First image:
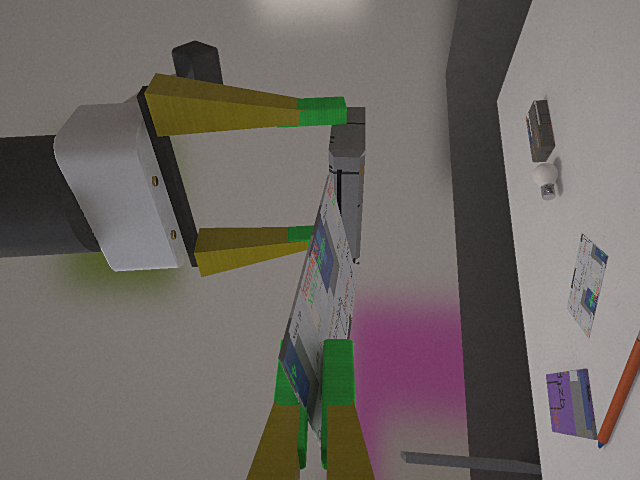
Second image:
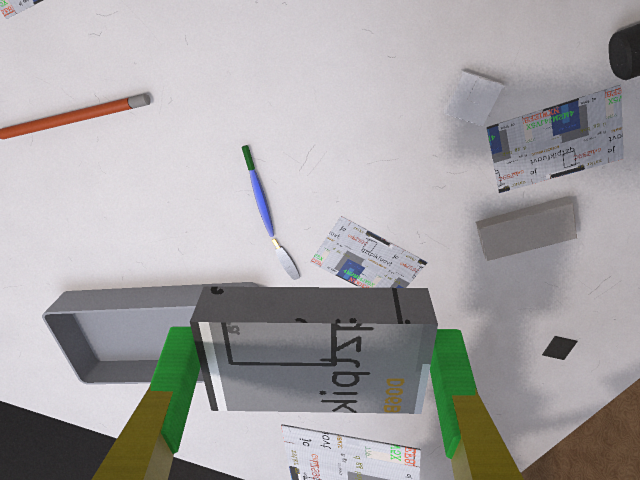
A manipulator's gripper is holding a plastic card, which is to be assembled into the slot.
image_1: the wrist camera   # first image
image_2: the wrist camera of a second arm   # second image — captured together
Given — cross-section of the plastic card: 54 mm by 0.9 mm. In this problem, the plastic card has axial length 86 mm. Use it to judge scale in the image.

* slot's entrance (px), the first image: [339, 217]
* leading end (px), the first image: [343, 230]
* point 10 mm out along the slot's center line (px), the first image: [338, 231]
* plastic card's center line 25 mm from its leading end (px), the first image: [336, 269]
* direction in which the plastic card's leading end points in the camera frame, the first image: [0.15, -0.61, 0.77]
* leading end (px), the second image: [347, 436]
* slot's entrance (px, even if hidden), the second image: [312, 404]
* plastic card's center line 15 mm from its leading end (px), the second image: [349, 461]
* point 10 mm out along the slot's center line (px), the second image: [313, 421]
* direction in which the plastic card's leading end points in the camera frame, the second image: [-0.09, -0.87, -0.48]
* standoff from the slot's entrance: 23 mm
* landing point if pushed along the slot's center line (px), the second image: [349, 397]
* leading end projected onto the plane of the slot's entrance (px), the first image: [345, 196]
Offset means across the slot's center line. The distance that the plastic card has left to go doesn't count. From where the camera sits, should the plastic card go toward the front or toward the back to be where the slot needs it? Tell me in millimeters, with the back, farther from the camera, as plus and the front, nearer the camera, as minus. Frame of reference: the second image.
-3 mm
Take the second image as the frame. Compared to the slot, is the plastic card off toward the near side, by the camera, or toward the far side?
Toward the far side, 3 mm.
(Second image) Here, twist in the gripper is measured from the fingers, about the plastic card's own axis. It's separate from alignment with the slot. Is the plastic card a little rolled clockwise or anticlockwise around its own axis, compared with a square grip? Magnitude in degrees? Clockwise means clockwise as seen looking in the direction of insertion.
anticlockwise, 13°
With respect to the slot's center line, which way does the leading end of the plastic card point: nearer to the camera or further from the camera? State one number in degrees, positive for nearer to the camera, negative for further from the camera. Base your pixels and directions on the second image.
-4
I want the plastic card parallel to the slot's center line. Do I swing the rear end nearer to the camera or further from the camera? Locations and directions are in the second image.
further
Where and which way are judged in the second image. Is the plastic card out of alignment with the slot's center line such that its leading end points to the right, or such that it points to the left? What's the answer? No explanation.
left
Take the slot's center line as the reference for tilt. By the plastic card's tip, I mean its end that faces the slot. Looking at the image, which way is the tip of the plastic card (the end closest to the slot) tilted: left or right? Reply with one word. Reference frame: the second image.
left
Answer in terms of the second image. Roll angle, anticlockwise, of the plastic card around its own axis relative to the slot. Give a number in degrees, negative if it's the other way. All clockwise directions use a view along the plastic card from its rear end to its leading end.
13
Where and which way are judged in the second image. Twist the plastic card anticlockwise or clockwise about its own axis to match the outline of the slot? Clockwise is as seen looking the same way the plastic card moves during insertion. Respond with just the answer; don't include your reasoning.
clockwise
